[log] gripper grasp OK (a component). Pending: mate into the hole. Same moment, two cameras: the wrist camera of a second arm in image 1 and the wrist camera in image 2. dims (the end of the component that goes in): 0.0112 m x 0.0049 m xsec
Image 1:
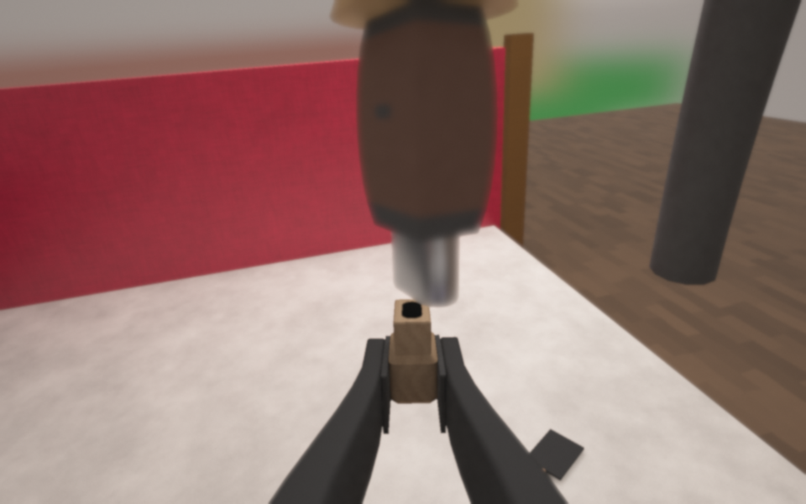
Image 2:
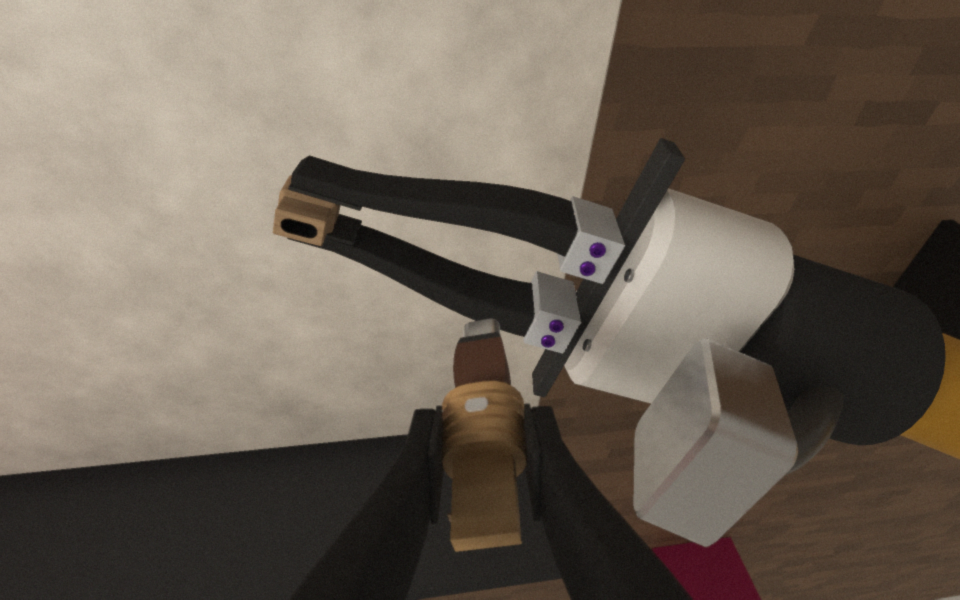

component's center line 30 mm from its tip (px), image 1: (420, 33)
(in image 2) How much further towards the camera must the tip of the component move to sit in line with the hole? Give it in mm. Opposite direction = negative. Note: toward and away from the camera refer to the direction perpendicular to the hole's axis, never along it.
2.2
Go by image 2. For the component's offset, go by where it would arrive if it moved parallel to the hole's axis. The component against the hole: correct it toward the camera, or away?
toward the camera
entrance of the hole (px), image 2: (299, 228)
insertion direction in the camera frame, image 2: [-0.02, -0.61, 0.79]
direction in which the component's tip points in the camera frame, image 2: [-0.01, -0.61, 0.79]
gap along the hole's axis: 28.9 mm
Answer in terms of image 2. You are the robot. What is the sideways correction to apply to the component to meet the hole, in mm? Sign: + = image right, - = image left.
-61.2 mm
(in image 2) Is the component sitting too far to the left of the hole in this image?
No
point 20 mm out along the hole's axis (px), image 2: (282, 263)
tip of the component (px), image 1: (424, 291)
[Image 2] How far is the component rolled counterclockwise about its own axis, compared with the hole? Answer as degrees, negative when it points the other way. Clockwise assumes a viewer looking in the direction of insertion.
30
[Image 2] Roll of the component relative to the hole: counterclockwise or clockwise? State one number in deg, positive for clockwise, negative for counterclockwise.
-30
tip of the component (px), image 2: (481, 326)
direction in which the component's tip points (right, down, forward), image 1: [0.03, 0.96, 0.28]
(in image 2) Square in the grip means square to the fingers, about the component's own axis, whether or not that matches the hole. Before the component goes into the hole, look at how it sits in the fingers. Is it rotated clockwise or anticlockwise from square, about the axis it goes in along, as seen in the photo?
It's rotated anticlockwise from square.
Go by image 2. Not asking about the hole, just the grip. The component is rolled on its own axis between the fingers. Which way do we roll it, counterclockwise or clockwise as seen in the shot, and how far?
Clockwise, 10°
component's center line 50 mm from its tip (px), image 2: (484, 465)
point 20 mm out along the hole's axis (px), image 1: (410, 238)
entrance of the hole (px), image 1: (411, 309)
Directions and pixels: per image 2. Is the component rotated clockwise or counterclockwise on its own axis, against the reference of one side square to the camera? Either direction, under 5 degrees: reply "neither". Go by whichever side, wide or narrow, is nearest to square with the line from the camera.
counterclockwise
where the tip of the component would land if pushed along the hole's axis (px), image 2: (479, 271)
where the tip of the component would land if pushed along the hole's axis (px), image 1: (427, 479)
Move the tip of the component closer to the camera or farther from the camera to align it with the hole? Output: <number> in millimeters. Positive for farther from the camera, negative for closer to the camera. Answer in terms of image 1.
61.2
